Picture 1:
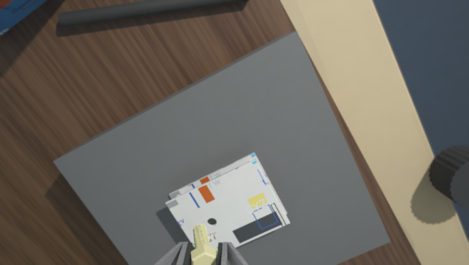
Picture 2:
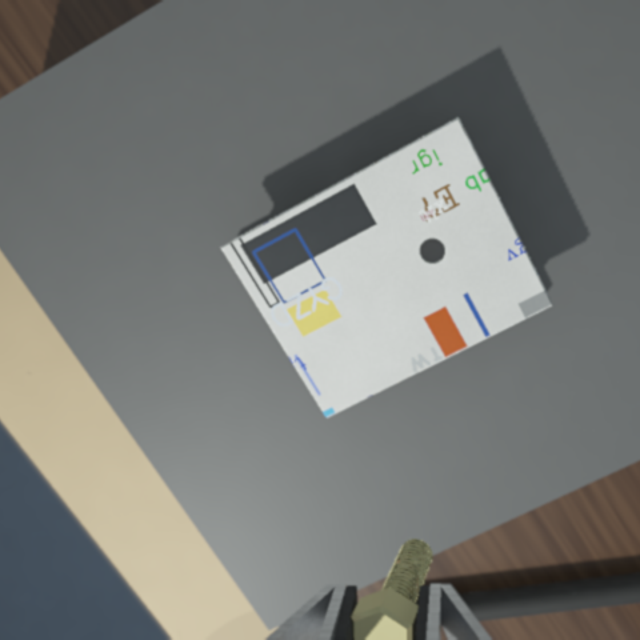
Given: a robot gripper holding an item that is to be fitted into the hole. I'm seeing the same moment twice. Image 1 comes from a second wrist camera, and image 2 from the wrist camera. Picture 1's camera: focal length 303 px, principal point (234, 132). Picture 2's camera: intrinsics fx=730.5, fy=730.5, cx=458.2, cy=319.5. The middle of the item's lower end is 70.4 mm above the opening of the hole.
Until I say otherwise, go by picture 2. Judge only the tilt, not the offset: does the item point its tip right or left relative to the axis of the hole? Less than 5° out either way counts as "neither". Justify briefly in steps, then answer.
Tip at (417, 552)
20 mm back along its center line: (385, 627)
If it were straight, that would be at (409, 629)
The difference has a component of 24.6 px left
At about 6.58 px/mm, that's 24.6 / 6.58 = 3.7 mm
Its rear end leans asin(3.7 / 20) = 11° that way, so its tip points right
=> right
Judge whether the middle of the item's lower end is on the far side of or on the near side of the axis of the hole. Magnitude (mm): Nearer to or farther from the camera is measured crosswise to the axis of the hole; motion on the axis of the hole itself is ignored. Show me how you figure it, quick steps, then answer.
Picture 2: tip at (417, 552), hole at (432, 251)
Picture 1: tip at (199, 229), hole at (211, 222)
Let g be the gap along the axis, d the offset away from picture 2's camera, and s the offset to the right in picture 2
s ≈ 4.6 mm
In picture 2 it looks 53.1 mm out along the axis: 0.19 g + 0.98 d - 0.06 s = 53.1
In picture 1 it looks 3.5 mm out along the axis: 0.54 g - 0.84 d = 3.5
Solving: g = 70.1 mm, d = 40.9 mm
=> far side, 40.9 mm
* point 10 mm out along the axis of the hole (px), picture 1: (210, 230)
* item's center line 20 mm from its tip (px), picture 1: (204, 260)
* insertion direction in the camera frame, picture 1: [0.00, -0.27, 0.96]
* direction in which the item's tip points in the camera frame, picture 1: [-0.19, -0.27, 0.94]
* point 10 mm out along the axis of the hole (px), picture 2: (430, 258)
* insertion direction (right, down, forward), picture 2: [0.00, -0.27, 0.96]
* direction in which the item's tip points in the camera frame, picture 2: [0.19, -0.27, 0.95]
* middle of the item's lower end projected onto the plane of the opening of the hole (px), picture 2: (431, 401)
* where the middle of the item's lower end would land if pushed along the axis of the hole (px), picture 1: (211, 166)
